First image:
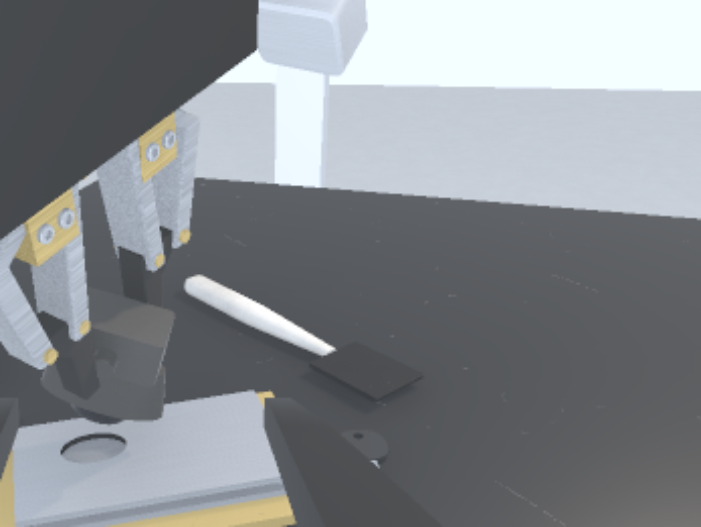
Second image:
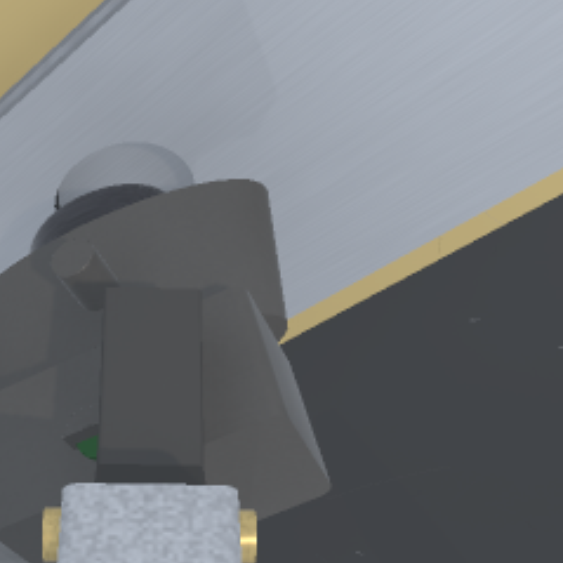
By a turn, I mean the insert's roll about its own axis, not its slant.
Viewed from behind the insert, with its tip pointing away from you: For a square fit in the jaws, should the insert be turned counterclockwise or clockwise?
clockwise

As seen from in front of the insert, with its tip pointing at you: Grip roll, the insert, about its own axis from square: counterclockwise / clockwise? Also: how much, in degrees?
clockwise, 23°
